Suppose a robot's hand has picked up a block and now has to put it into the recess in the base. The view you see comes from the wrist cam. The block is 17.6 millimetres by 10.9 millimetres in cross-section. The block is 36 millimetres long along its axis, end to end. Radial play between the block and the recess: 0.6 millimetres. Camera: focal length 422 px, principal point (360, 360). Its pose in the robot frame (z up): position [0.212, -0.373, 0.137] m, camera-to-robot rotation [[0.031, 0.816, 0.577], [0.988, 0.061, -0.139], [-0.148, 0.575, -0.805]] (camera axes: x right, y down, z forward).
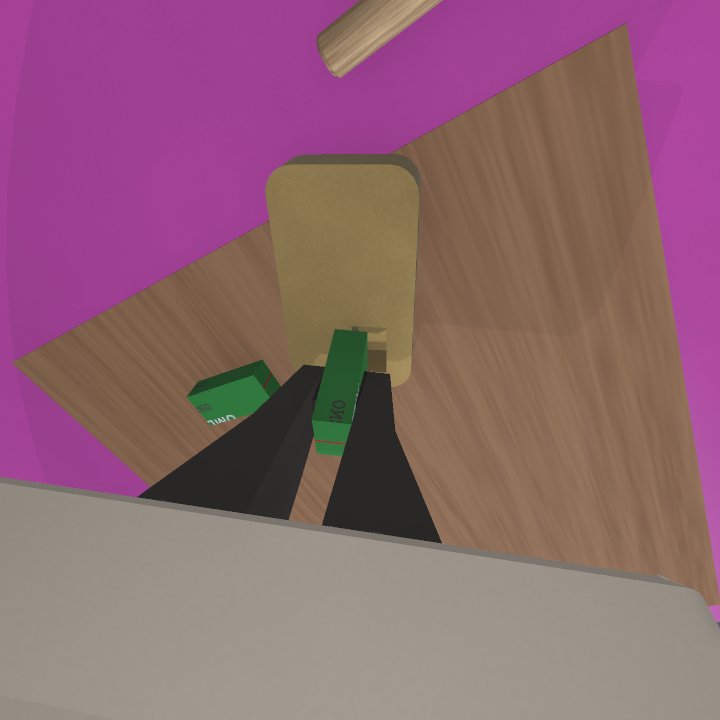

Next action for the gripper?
Tilt the block's tail end 3 degrees to the left and 11 degrees nearer to the camera, pivoting on its tip. Twist it 3 degrees anticlockwise, as seen from its tail end. Move the block 6 mm to the right and 1 mm further from the camera. Then push it straight in.
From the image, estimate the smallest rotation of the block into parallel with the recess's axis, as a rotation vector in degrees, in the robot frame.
[0, -12, 0]
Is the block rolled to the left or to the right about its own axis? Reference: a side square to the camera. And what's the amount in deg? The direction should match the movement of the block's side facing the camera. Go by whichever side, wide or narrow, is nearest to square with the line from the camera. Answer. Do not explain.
Left, 9 degrees
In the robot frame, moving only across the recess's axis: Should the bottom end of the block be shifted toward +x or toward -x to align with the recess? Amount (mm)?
+x, 3 mm
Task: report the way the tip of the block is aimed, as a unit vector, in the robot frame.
[-0.20, -0.01, -0.98]
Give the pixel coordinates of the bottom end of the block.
(351, 349)
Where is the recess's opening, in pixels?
(369, 350)
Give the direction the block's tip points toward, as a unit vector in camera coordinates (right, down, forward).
[0.13, -0.73, 0.67]
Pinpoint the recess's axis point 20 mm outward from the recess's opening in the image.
(361, 385)
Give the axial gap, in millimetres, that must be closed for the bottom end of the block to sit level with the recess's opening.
4 mm
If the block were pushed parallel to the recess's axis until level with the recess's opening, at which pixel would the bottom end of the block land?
(353, 343)
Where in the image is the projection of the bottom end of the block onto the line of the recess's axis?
(368, 356)
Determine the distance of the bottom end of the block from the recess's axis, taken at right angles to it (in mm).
6 mm
